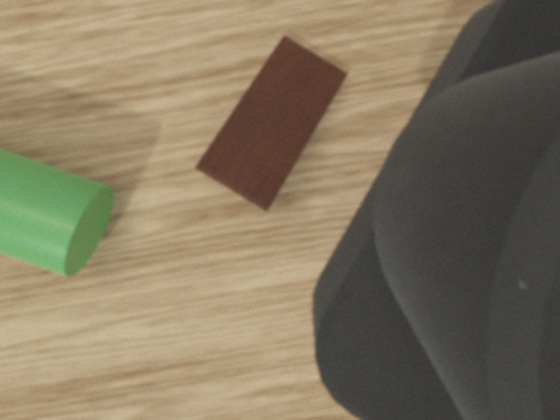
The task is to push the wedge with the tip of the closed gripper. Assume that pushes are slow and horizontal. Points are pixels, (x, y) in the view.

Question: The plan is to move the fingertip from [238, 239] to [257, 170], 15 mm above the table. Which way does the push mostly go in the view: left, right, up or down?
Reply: up

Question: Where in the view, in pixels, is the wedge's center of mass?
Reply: [265, 136]

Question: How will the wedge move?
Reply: It slides along with almost no turn.
